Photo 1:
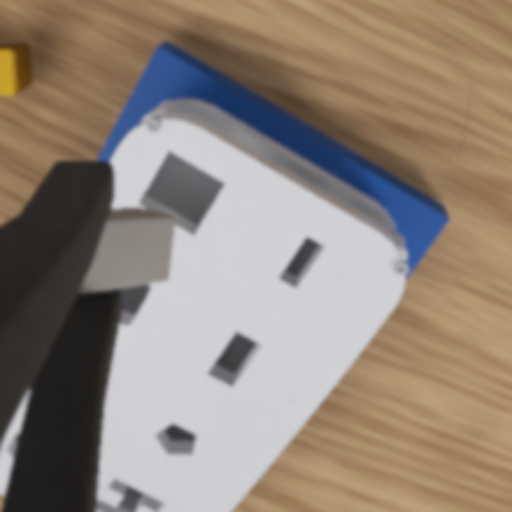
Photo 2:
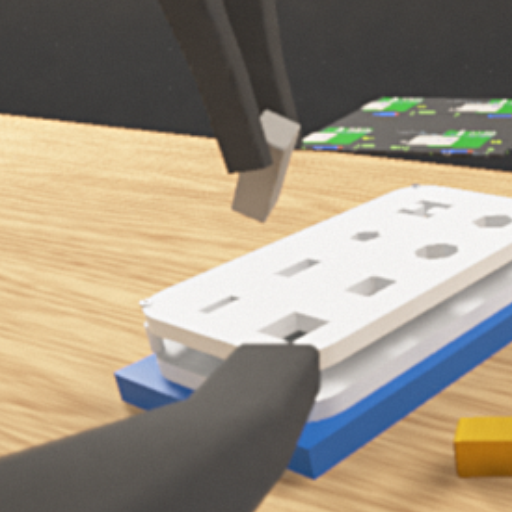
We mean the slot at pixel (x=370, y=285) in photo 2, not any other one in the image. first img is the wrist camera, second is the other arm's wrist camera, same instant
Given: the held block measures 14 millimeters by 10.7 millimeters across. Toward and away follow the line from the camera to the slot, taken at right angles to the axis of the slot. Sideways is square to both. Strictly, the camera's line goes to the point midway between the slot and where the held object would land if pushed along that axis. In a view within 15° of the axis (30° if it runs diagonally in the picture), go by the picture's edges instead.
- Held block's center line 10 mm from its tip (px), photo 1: [121, 246]
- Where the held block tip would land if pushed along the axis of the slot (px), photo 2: [280, 332]
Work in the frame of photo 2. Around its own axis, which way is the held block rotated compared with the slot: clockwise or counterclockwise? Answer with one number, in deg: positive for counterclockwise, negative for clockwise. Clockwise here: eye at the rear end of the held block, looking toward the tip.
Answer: 28
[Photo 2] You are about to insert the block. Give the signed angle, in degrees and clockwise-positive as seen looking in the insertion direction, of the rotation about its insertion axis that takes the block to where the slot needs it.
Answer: +28°
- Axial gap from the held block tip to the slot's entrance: 43.8 mm
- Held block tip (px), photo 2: [255, 204]
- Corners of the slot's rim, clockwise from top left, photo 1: [113, 263], [153, 287], [129, 328], [90, 305]
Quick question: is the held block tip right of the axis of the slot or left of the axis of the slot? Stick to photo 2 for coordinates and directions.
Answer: Left
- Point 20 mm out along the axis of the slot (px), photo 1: [101, 331]
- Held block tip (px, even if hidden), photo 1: [154, 243]
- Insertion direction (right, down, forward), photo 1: [0.07, -0.24, 0.97]
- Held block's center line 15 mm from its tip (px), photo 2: [264, 167]
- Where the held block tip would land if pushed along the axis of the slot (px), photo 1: [191, 177]
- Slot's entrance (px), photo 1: [121, 296]
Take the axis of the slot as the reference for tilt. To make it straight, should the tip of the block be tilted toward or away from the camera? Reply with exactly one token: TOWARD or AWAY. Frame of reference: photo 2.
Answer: TOWARD
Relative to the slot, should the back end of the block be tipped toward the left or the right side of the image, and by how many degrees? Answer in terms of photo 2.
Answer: Toward the left side, 20 degrees
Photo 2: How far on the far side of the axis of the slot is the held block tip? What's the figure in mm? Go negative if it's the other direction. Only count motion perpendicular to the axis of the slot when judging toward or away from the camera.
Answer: -28.1
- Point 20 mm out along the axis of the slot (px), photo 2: [363, 233]
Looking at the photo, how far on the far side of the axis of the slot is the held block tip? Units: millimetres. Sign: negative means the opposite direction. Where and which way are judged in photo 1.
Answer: -42.9
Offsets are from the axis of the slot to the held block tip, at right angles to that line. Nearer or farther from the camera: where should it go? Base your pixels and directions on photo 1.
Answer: farther
